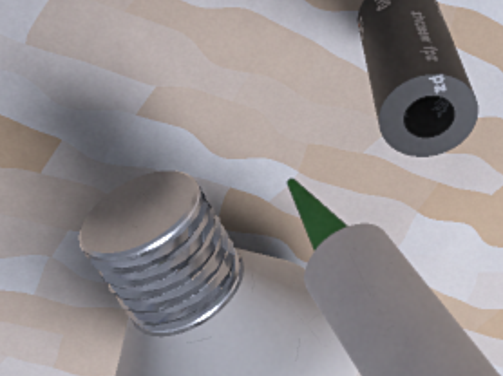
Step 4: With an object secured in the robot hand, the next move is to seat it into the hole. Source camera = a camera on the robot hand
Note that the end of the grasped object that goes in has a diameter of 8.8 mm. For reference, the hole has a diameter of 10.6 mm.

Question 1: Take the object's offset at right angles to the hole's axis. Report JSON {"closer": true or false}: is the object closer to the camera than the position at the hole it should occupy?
{"closer": false}
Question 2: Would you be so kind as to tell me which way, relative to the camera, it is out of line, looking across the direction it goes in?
Away from the camera
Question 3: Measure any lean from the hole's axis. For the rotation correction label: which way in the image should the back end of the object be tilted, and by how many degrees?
Left, 20°
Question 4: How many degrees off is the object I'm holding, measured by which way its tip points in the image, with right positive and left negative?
-20°
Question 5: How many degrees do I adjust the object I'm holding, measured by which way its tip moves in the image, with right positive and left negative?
20°
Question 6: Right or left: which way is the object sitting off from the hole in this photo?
left
